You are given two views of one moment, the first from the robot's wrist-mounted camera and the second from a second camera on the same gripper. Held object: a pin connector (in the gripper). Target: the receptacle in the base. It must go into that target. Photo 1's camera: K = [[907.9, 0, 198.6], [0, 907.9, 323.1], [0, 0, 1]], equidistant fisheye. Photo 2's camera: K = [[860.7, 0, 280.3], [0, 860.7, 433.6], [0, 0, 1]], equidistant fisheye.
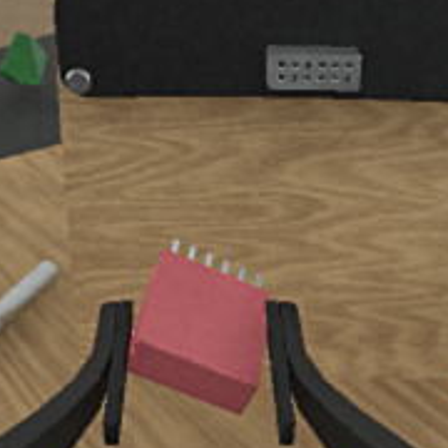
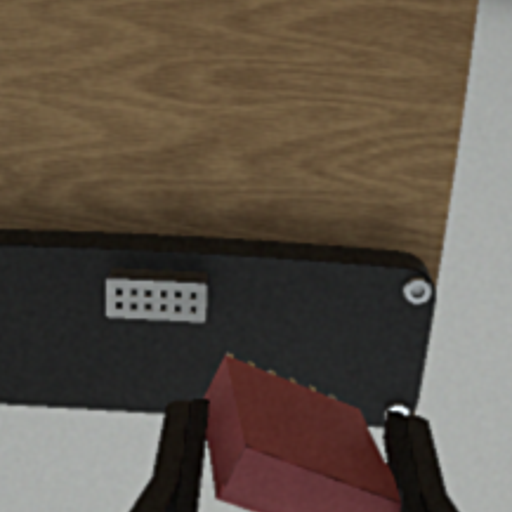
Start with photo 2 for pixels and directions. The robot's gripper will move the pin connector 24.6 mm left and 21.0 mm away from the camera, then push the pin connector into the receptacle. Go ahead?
Not yet. Swing the pin connector's back end 7° left and 6° away from the camera, pivoting on its tip. Roll it 23° counterclockwise, as seen from its back end. Then make that move, and guide it straight in.
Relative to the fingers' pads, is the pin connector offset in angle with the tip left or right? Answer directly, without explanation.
left
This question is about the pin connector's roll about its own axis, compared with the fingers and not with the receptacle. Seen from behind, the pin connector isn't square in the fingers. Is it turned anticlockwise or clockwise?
clockwise
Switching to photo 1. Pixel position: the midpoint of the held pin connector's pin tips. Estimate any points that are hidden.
(213, 265)
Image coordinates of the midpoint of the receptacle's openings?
(315, 71)
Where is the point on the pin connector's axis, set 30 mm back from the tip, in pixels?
(192, 365)
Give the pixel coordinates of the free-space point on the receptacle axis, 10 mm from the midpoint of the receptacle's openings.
(319, 84)
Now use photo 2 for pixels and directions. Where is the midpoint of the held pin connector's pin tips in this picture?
(275, 387)
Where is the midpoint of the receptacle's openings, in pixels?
(155, 300)
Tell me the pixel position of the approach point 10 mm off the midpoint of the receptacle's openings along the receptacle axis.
(150, 318)
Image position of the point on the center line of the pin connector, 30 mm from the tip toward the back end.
(309, 488)
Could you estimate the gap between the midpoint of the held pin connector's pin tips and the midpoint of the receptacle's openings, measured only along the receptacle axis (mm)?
70.0 mm
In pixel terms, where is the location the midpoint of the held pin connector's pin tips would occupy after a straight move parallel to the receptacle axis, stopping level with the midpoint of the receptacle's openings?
(276, 236)
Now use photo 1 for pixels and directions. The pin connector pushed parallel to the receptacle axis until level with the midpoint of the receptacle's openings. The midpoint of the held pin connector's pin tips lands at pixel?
(210, 134)
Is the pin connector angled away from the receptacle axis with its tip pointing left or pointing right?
right
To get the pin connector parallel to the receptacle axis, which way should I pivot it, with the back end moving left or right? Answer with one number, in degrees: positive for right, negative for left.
8
